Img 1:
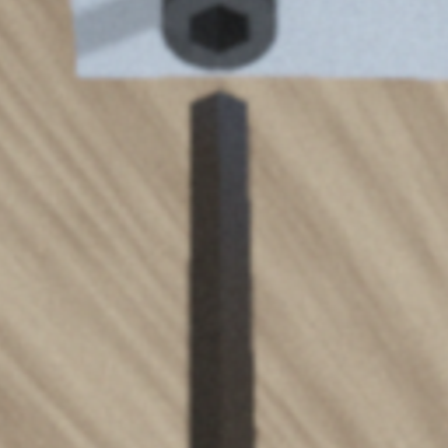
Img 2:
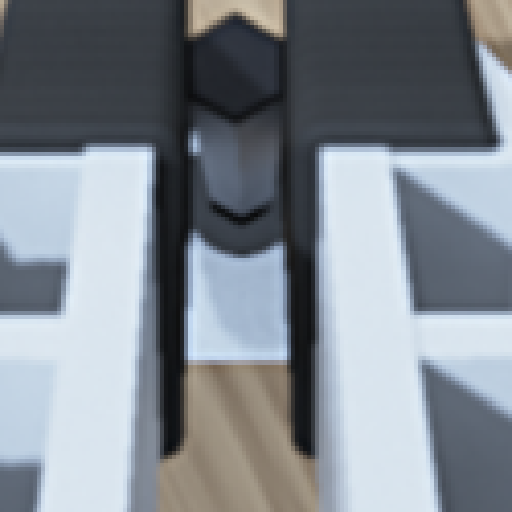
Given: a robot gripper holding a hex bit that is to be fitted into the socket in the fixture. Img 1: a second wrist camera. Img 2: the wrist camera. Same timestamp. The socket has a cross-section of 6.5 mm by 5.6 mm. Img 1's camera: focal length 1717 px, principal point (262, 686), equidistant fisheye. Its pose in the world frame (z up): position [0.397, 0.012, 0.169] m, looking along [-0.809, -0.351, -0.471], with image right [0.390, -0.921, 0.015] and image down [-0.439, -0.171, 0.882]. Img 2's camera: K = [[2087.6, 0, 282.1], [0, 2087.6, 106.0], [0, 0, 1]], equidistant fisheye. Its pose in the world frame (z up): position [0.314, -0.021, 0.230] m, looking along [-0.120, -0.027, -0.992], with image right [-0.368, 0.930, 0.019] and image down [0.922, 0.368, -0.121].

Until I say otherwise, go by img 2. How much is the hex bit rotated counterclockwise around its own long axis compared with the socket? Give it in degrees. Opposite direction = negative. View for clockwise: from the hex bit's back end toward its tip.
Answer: 0.0
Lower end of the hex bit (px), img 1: (219, 111)
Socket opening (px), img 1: (219, 28)
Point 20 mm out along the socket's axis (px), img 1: (219, 178)
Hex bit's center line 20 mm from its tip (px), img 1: (220, 277)
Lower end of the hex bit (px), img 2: (241, 181)
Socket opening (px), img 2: (241, 191)
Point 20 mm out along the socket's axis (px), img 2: (241, 171)
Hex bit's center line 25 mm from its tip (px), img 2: (240, 151)
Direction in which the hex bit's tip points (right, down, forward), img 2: [-0.01, 0.12, 0.99]
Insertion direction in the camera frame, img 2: [-0.02, 0.12, 0.99]
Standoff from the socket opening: 11.5 mm
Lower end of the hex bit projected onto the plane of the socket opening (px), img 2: (241, 192)
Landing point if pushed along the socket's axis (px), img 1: (219, 28)
